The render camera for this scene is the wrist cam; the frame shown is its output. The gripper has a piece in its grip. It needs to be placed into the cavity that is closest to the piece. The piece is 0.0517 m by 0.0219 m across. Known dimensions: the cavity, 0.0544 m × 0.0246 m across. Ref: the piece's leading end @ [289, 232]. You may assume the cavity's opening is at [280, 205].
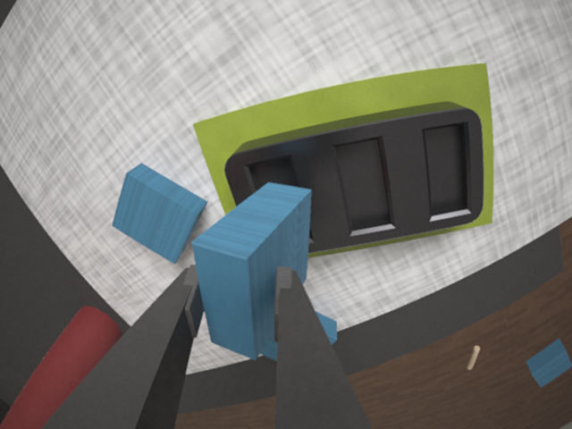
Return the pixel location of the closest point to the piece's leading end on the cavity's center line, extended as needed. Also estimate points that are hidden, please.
[272, 231]
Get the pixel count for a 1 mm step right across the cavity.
1.7
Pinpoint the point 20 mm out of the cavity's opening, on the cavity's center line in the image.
[275, 221]
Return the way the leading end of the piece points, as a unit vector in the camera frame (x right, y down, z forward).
[0.39, -0.41, 0.82]
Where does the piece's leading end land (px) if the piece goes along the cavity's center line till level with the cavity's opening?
[294, 206]
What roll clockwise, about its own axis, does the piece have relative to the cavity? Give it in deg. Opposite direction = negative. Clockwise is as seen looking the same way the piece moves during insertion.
15.6
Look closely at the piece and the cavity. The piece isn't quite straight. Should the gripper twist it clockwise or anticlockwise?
anticlockwise
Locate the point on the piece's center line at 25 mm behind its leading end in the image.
[267, 258]
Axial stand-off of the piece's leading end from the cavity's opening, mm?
30 mm
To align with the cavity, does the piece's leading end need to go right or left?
Left
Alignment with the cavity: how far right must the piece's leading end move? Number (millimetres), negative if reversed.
-8
